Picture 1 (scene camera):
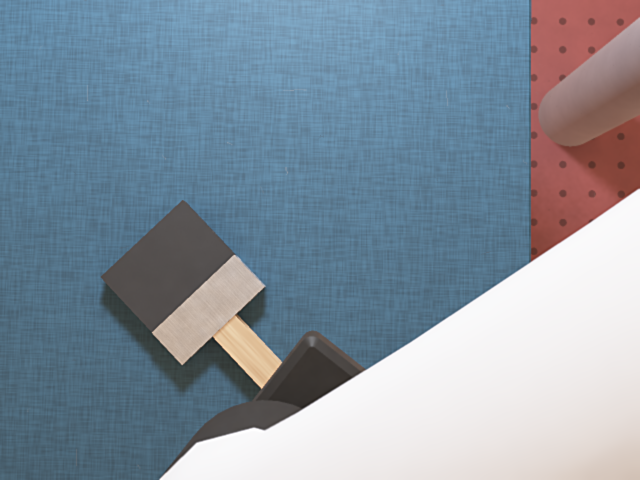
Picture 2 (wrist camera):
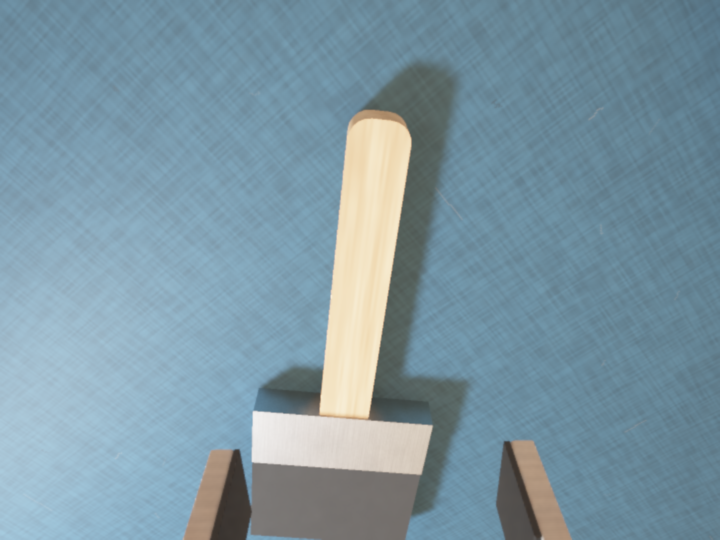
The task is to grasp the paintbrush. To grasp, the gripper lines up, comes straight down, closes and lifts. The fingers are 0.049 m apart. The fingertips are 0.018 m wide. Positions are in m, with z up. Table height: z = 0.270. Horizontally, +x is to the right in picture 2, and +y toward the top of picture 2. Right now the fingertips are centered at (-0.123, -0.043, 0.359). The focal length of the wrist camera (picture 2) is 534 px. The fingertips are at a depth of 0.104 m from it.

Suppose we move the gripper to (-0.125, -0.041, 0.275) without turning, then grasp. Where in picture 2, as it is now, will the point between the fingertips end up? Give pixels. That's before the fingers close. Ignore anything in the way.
(362, 270)

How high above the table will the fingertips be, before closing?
0.005 m

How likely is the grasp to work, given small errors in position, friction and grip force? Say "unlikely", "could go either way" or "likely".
likely
